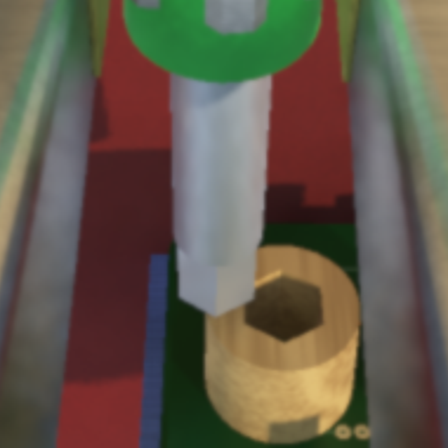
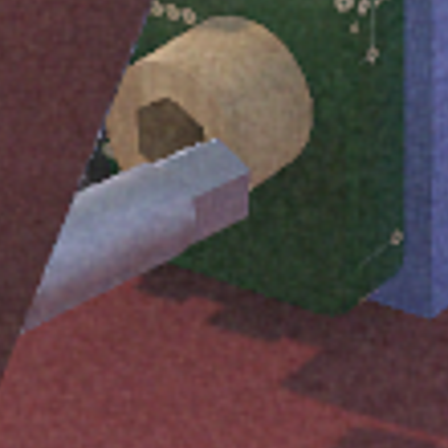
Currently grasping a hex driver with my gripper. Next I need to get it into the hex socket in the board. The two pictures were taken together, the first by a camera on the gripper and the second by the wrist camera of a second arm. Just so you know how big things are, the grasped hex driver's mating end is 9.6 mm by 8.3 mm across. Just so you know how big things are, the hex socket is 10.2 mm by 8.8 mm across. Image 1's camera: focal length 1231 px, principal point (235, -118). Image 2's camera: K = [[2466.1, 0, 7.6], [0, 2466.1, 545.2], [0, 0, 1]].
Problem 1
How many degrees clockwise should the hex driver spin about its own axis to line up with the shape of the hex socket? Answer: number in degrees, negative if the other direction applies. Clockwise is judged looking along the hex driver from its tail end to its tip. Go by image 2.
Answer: -1
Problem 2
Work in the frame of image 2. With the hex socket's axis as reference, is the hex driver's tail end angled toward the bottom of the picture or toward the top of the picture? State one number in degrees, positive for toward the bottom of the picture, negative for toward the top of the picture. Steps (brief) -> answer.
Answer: Tip at (219, 180)
20 mm back along its center line: (92, 242)
If it were straight, that would be at (92, 265)
The difference has a component of 20.5 px toward the top of the picture
At about 10.5 px/mm, that's 20.5 / 10.5 = 2.0 mm
Its tail end leans asin(2.0 / 20) = 6° that way, so its tip points toward the bottom of the picture
Answer: -6
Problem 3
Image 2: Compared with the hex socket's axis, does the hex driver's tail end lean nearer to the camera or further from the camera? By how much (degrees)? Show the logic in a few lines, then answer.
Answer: If it were straight, the hex driver would be seen about 46° from end-on
It's seen about 42° from end-on
Its tail end leans 46 - 42 = 4° nearer to the camera, so its tip points further from the camera
Answer: nearer, 4°
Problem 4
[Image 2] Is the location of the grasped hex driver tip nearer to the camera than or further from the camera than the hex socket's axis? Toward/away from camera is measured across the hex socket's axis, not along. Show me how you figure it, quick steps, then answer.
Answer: Image 2: tip at (219, 180), hex socket at (171, 141)
Image 1: tip at (216, 281), hex socket at (283, 305)
Let g be the gap along the axis, d the offset away from image 2's camera, and s the offset downward in image 2
s ≈ 6.0 mm
In image 2 it looks -1.9 mm out along the axis: 0.73 g + 0.69 d - 0.01 s = -1.9
In image 1 it looks -7.6 mm across the axis (right is positive): 0.71 d - 0.71 s = -7.6
Solving: g = 1.9 mm, d = -4.7 mm
Answer: nearer
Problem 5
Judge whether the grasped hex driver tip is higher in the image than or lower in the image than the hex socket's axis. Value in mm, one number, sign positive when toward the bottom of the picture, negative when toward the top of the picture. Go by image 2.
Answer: 6.0
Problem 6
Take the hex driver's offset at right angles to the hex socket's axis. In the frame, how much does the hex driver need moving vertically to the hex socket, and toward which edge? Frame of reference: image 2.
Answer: 6.0 mm, toward the top edge
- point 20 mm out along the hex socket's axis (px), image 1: (291, 175)
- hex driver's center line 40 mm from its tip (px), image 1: (222, 32)
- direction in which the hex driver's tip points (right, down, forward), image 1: [-0.02, 0.78, 0.63]
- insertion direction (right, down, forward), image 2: [0.65, -0.49, 0.57]
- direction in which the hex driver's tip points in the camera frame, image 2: [0.66, -0.39, 0.64]
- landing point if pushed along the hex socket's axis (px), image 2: (230, 172)
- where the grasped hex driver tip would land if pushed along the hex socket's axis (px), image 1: (216, 293)
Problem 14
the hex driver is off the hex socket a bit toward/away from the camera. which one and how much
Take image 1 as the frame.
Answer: away, 1.2 mm
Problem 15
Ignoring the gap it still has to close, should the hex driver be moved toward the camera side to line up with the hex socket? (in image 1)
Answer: Yes
